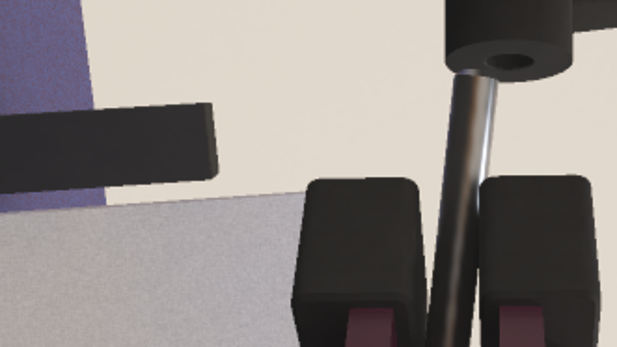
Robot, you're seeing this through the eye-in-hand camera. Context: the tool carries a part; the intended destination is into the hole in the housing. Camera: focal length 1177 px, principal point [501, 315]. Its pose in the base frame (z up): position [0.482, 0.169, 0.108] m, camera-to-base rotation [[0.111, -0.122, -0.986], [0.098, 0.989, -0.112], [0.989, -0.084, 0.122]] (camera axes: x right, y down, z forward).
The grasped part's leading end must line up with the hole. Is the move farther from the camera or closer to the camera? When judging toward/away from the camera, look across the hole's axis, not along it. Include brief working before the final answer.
Tip at [477, 71], hole at [509, 62]
Gap along the axis ≈ 2.2 mm
Pushed straight in, it lands at [476, 49]
Its miss has a component of 13.4 px closer to the camera
Scale that way ≈ 3.45 px/mm
Offset = 13.4 / 3.45 = 3.9 mm
=> farther

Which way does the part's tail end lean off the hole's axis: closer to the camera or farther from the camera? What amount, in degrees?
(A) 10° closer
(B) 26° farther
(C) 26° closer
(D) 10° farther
D

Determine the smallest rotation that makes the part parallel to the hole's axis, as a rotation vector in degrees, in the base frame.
[6, -1, -10]

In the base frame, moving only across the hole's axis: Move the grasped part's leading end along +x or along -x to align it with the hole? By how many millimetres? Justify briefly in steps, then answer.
Move right ≈ 3.2 mm, along [0.11, 0.08, 0.99]
Move farther from the camera ≈ 3.9 mm, along [-0.99, 0.01, 0.11]
x: 3.2 × 0.11 + 3.9 × -0.99 = -3.5 mm
=> -x, 3.5 mm

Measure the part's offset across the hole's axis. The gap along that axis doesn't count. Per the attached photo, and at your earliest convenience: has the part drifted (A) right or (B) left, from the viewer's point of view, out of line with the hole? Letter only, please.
B

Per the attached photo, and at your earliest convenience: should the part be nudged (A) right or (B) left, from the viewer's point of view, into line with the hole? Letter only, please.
A

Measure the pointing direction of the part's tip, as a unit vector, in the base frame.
[0.18, -0.97, 0.19]

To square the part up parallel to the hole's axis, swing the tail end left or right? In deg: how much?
right, 7°

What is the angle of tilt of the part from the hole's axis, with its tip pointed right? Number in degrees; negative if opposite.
7

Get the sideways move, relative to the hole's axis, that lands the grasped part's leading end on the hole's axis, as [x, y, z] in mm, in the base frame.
[-3.5, 0.3, 3.5]

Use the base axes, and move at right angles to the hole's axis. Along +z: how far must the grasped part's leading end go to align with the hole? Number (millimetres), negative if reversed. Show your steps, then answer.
Move right ≈ 3.2 mm, along [0.11, 0.08, 0.99]
Move farther from the camera ≈ 3.9 mm, along [-0.99, 0.01, 0.11]
z: 3.2 × 0.99 + 3.9 × 0.11 = 3.6 mm
=> 3.6
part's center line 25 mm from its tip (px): [449, 328]
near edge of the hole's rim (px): [509, 54]
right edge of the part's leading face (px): [492, 73]
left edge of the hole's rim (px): [485, 62]
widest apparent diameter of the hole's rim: 47 px
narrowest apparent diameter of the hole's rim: 16 px
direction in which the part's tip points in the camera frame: [0.11, -0.99, -0.05]
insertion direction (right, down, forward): [-0.01, -0.99, 0.12]
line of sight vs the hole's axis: 71°
